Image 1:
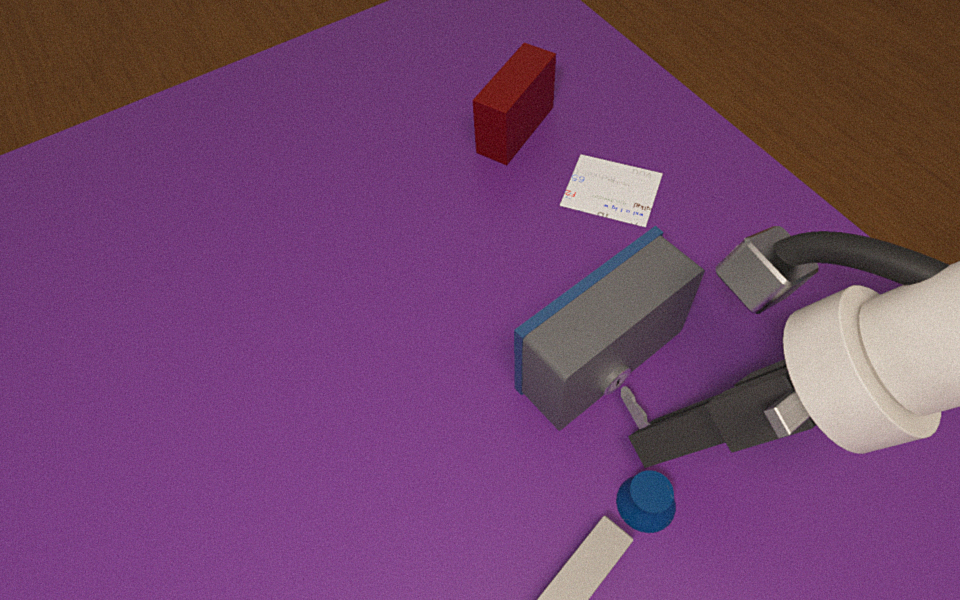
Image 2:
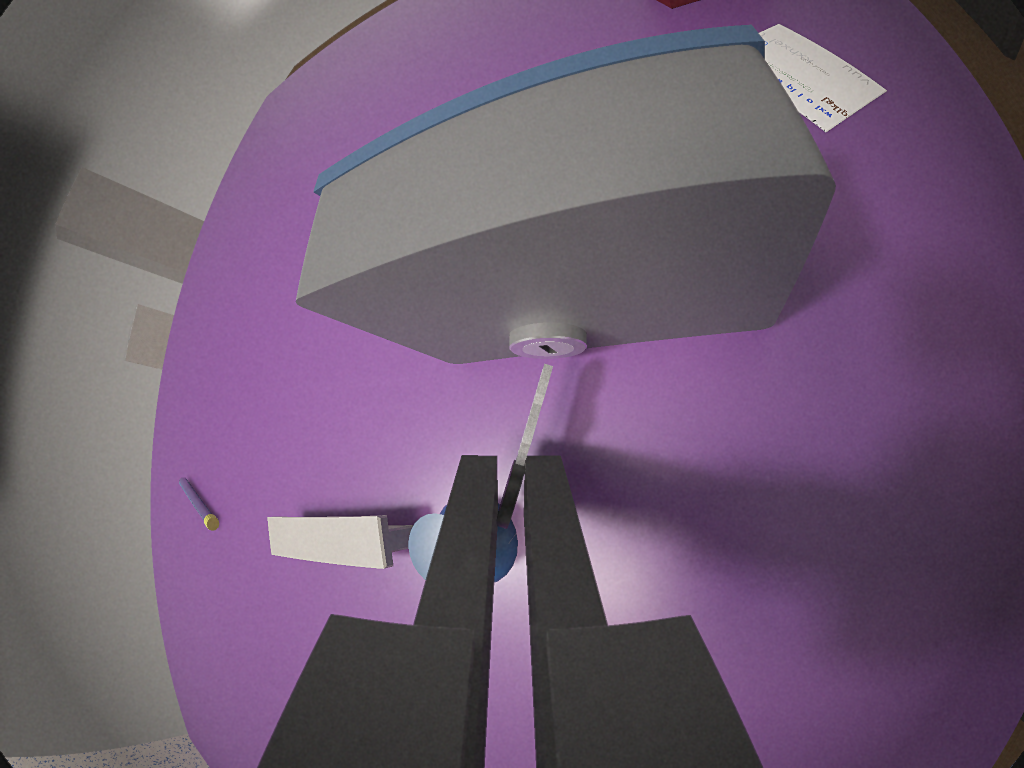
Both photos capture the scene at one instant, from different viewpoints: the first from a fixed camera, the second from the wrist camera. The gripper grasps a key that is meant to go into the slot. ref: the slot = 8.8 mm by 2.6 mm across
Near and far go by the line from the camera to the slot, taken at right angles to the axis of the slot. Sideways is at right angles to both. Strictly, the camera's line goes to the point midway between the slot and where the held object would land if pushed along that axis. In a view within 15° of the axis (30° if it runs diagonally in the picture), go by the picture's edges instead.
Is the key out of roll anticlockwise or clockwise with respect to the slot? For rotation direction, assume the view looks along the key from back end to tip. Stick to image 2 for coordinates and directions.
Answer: clockwise

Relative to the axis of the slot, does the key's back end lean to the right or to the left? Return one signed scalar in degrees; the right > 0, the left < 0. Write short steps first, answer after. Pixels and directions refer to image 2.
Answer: Tip at (548,365)
30 mm back along its center line: (517,469)
If it were straight, that would be at (549,474)
The difference has a component of 32.1 px to the left
At about 3.67 px/mm, that's 32.1 / 3.67 = 8.7 mm
Its back end leans asin(8.7 / 30) = 17° that way, so its tip points to the right
Final answer: -17

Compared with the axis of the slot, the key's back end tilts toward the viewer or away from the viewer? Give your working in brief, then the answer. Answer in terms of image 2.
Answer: If it were straight, the key would be seen about 76° from end-on
It's seen about 82° from end-on
Its back end leans 82 - 76 = 6° away from the viewer, so its tip points toward the viewer
Final answer: away
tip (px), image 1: (623,387)
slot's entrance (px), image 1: (617,382)
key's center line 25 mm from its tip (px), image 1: (644,423)
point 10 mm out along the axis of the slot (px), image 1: (630,393)
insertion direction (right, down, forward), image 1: [-0.63, -0.63, 0.45]
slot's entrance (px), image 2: (548,349)
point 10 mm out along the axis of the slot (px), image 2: (548,384)
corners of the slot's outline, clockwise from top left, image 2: (537,345), (546,344), (557,352), (549,353)
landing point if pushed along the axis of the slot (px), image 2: (548,349)
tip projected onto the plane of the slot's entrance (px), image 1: (617,382)

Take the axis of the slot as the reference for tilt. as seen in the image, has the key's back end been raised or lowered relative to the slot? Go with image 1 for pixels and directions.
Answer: it's been lowered.

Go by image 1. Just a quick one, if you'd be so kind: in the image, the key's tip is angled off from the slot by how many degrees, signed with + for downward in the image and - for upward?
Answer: -16°
